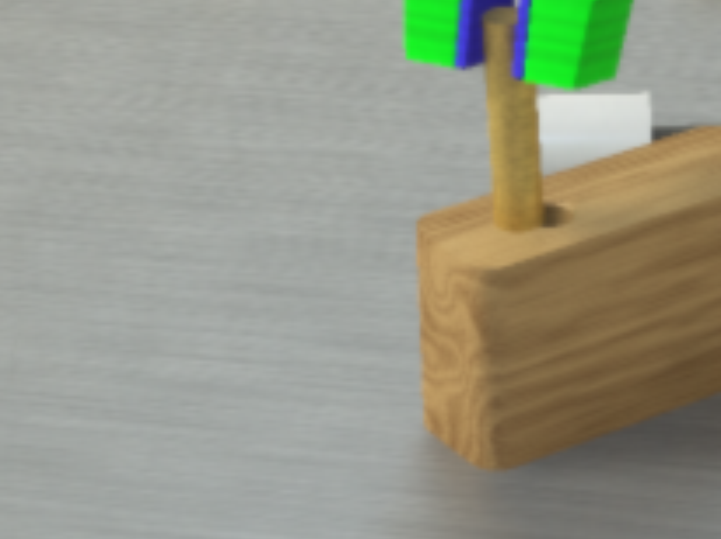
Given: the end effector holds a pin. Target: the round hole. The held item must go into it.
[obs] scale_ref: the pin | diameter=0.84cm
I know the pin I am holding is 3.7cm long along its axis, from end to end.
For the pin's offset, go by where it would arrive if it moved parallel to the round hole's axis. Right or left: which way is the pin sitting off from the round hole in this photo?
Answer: left
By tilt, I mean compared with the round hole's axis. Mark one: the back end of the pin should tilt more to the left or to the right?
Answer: right
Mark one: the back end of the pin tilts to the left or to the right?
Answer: left
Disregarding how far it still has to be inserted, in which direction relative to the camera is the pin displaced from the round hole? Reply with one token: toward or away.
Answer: toward
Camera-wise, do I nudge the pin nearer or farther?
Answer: farther
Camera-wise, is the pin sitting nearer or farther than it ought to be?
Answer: nearer
